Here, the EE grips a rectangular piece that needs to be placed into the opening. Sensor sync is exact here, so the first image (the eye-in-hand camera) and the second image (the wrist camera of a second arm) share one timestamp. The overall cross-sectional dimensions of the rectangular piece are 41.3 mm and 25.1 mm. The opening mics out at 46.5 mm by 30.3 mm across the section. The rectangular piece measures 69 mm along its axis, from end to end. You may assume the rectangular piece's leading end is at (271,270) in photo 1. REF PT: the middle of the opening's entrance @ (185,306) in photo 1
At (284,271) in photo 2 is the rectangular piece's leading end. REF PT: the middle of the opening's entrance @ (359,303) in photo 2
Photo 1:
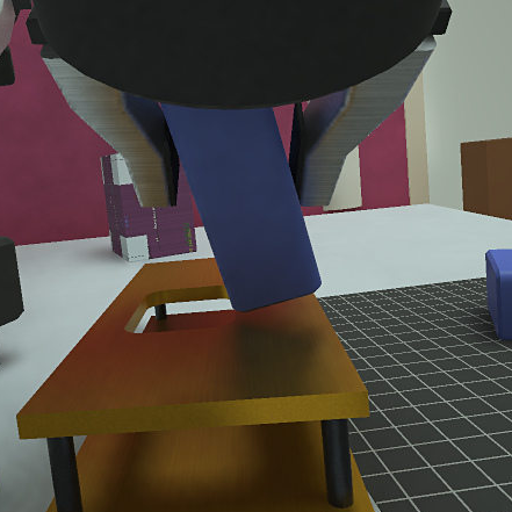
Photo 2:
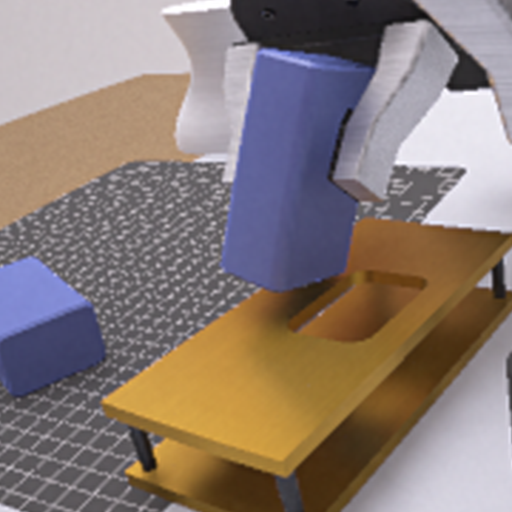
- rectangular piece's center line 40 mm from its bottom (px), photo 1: (231,146)
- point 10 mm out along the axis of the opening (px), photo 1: (181,273)
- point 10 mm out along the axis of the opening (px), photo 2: (355,274)
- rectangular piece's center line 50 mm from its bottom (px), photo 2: (311,119)
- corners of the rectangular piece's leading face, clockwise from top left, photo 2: (219,270), (291,252), (345,273), (276,294)
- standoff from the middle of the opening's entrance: 8.1 mm
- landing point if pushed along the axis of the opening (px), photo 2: (288,294)
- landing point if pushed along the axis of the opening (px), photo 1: (273,297)
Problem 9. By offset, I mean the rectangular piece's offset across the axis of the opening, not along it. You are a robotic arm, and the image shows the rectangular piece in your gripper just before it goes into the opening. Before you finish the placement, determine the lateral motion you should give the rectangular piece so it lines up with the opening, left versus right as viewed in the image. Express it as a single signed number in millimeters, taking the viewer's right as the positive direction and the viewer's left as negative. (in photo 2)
+22.1 mm
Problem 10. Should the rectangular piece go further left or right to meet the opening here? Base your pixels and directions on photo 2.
right
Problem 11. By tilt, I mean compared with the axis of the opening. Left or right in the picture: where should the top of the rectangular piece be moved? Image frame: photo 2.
Left
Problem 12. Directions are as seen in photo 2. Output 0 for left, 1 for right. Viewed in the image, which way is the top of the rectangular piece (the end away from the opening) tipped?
1
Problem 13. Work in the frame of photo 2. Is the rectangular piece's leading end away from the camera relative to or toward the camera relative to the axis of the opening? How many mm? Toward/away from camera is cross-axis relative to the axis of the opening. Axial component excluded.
away, 14.9 mm
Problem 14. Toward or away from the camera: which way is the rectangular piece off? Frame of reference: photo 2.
Away from the camera
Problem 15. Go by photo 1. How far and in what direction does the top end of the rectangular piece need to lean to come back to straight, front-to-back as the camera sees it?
14° away from the camera
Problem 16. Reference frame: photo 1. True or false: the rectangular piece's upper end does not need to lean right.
false
